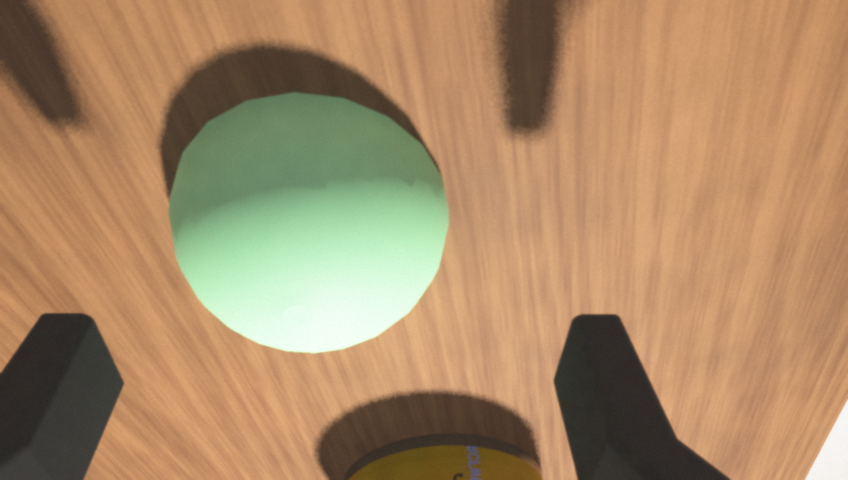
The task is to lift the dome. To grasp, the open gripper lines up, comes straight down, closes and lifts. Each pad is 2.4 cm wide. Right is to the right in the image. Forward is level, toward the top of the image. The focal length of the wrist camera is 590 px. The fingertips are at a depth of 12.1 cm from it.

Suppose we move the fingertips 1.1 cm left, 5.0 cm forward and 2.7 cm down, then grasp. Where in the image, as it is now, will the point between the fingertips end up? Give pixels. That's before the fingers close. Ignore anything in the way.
[267, 63]

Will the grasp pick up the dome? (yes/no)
no

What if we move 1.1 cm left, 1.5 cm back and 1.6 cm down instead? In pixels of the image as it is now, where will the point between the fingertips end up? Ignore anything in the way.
[306, 340]

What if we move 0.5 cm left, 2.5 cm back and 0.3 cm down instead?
[332, 412]

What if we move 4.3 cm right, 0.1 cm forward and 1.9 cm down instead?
[533, 278]

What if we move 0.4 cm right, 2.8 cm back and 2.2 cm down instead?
[372, 351]

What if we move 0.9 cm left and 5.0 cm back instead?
[321, 474]

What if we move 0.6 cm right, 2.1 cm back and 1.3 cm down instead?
[375, 362]

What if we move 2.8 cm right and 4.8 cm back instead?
[466, 466]

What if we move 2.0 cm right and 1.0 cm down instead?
[437, 312]
